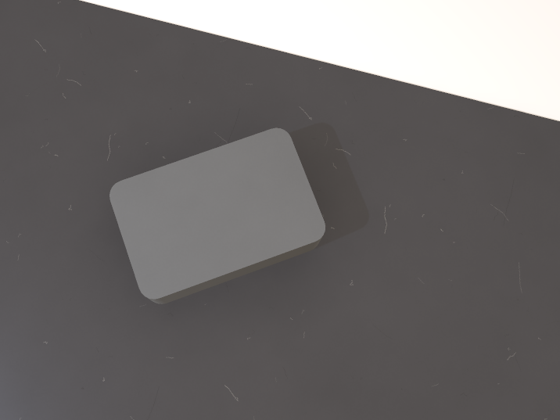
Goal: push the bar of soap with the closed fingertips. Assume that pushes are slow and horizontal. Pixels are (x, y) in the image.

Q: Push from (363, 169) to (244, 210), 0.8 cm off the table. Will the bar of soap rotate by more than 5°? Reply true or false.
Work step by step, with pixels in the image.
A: In the image, it goes mostly left.
The center of mass is at (218, 216).
The push's line passes through the center of mass.
Pushing left, through the center of mass, slides it with almost no turn.
Answer: false
